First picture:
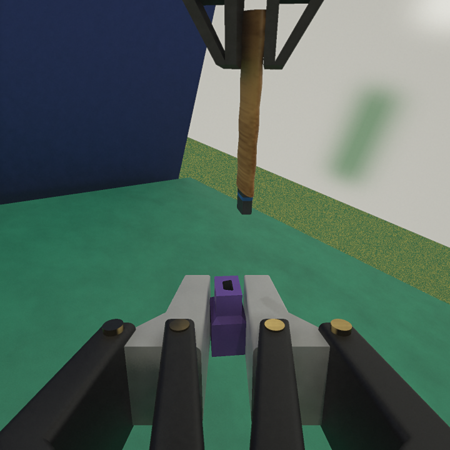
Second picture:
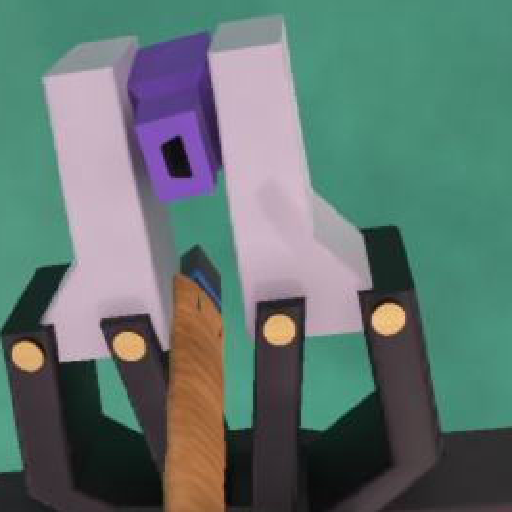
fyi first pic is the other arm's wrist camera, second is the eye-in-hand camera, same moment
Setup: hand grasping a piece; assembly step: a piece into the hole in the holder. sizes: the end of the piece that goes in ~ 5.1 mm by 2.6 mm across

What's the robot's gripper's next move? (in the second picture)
Swing the piece's back end 2.7° left and 9.2° closer to the camera, pivoting on its tip. Twist it 13.8° clockwise, as seen from its back end. Shift the piece 4 mm left. Then guide it straight in.
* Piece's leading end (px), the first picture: (243, 210)
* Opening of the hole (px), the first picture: (227, 285)
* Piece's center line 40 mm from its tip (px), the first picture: (253, 29)
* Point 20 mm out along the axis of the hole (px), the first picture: (228, 224)
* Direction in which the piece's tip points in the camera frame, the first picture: [-0.02, 0.83, 0.56]
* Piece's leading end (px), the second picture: (199, 265)
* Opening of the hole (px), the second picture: (176, 159)
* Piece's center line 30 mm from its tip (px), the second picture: (196, 497)
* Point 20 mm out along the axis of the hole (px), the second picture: (165, 240)
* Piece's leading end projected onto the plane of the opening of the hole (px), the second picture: (207, 161)
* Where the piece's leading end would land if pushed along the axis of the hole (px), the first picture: (240, 286)
